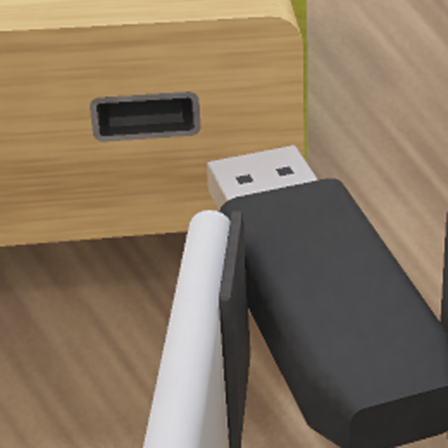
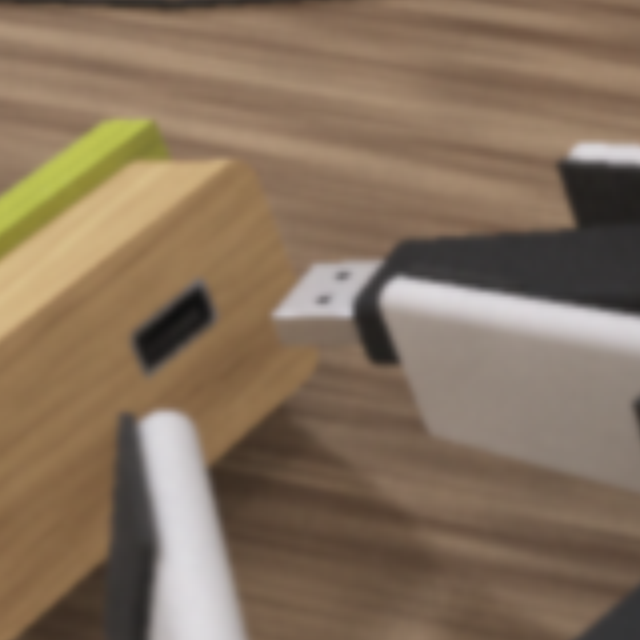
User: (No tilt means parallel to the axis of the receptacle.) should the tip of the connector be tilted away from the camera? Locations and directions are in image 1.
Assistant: yes

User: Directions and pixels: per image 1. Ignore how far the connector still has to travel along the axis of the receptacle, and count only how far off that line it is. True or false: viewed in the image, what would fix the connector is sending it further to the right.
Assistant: False

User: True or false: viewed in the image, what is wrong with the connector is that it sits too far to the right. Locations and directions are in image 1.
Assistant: True

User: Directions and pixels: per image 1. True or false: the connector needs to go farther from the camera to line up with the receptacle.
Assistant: False

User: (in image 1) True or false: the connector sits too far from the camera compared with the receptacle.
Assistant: True

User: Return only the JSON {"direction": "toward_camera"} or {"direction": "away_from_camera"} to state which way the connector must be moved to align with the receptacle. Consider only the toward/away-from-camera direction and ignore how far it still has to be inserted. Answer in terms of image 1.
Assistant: {"direction": "toward_camera"}

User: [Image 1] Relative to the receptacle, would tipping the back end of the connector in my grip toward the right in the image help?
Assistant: No

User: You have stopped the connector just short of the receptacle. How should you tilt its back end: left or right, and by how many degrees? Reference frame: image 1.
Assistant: Left, 12°
